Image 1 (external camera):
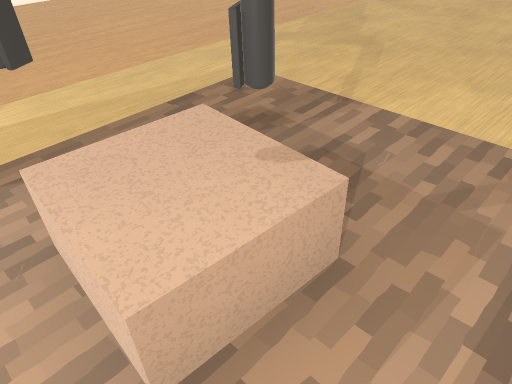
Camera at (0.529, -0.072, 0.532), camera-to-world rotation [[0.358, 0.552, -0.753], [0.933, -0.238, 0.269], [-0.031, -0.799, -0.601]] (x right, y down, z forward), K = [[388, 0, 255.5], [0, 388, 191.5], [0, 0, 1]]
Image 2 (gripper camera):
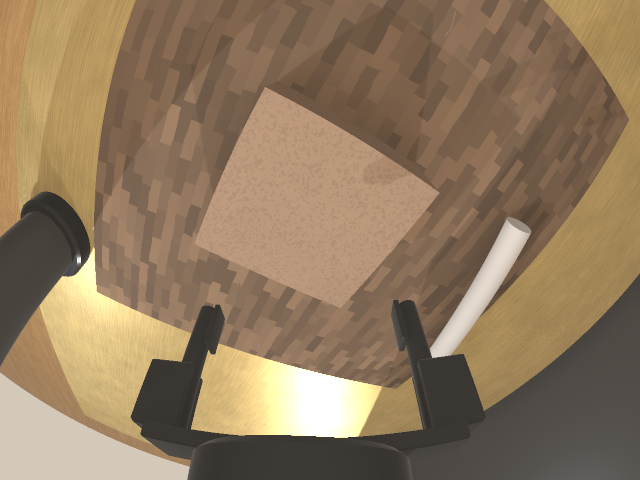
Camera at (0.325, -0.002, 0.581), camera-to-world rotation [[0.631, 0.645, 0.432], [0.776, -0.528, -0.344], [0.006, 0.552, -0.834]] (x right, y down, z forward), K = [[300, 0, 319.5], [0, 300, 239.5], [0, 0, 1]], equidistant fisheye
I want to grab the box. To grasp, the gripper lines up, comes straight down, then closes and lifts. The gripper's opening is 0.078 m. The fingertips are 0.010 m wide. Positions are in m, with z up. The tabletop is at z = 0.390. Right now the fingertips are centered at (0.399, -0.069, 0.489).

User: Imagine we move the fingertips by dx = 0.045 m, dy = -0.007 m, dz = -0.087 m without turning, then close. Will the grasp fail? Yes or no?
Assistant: Yes

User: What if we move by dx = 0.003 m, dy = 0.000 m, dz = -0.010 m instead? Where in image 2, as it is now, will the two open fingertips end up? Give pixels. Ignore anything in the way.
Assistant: (232, 301) and (391, 296)

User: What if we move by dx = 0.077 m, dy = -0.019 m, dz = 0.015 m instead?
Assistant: (301, 410) and (428, 400)

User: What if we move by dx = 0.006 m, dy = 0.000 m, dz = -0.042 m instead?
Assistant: (247, 264) and (382, 259)

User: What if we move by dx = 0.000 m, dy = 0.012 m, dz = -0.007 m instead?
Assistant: (241, 290) and (410, 284)

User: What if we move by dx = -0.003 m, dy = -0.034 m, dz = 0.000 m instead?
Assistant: (181, 333) and (328, 335)

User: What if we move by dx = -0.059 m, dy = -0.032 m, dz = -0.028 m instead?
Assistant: (123, 234) and (256, 227)

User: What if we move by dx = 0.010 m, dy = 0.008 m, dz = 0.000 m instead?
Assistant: (248, 316) and (415, 310)

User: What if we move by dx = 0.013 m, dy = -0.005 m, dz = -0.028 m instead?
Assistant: (246, 291) and (386, 286)
